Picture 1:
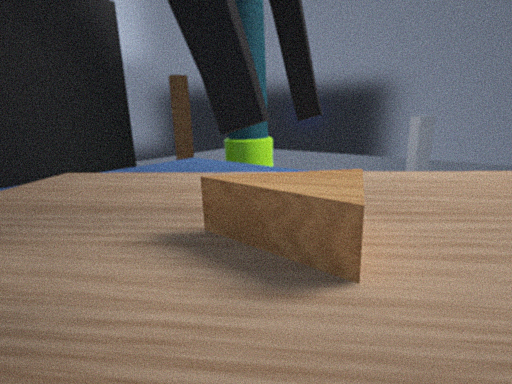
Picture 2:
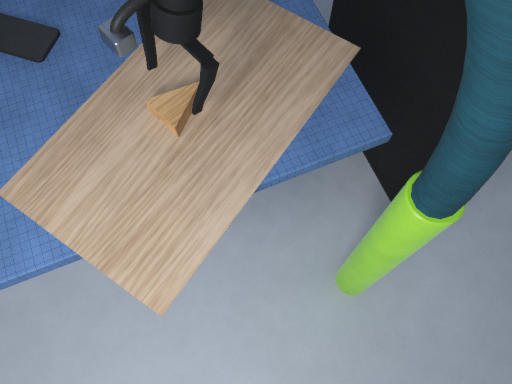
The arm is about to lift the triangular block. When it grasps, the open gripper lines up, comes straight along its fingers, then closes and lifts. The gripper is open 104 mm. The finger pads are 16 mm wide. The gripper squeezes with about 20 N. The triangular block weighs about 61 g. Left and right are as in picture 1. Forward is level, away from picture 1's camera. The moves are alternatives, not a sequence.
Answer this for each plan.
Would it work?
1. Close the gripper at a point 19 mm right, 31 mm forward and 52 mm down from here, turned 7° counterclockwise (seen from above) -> No
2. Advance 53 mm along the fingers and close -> Yes
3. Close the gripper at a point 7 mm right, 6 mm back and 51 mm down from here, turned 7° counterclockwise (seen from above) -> Yes
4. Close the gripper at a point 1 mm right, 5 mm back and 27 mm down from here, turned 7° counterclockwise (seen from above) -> No
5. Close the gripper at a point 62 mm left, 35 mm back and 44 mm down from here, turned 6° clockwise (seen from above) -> No
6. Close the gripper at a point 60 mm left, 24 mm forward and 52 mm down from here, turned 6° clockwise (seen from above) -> No
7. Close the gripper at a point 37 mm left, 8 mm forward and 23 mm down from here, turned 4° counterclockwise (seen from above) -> No
